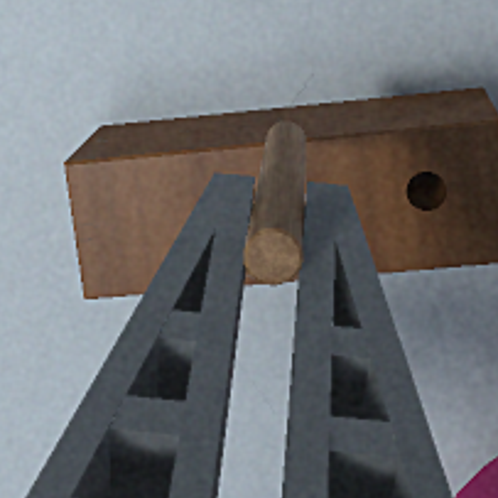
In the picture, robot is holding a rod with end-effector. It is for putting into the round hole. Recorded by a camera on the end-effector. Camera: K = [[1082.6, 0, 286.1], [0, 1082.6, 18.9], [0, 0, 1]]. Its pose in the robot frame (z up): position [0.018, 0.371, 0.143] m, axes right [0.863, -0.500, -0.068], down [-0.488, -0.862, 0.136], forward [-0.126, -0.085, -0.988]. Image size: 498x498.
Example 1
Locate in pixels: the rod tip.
[286, 140]
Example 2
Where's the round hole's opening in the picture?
[426, 191]
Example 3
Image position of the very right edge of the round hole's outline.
[447, 191]
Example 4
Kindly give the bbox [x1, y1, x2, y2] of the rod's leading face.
[266, 120, 305, 159]
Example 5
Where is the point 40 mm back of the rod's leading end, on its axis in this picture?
[273, 255]
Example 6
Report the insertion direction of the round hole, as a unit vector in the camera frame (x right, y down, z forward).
[0.07, -0.14, 0.99]
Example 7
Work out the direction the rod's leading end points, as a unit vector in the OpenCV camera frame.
[0.02, -0.10, 0.99]
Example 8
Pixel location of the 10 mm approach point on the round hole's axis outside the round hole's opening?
[432, 218]
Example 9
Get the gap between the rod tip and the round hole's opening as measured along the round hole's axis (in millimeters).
7.1 mm
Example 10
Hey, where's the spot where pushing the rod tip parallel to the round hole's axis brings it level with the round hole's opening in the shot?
[290, 125]
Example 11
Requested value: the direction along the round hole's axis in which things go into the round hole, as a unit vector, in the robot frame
[0.00, 0.00, -1.00]
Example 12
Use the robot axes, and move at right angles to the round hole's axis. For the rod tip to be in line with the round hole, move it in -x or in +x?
+x
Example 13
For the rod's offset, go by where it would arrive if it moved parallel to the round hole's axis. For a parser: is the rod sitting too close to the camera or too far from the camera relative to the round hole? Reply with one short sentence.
It is too close to the camera.
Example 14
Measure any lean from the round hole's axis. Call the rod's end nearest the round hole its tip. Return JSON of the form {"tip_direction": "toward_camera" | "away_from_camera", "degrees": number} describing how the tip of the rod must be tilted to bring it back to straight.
{"tip_direction": "toward_camera", "degrees": 2}
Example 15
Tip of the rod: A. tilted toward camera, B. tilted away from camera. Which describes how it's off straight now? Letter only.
B
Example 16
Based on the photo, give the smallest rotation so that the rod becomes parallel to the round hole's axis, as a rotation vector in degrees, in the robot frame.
[0, -3, 0]
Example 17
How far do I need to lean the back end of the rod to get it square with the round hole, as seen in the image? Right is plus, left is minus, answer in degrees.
-3°
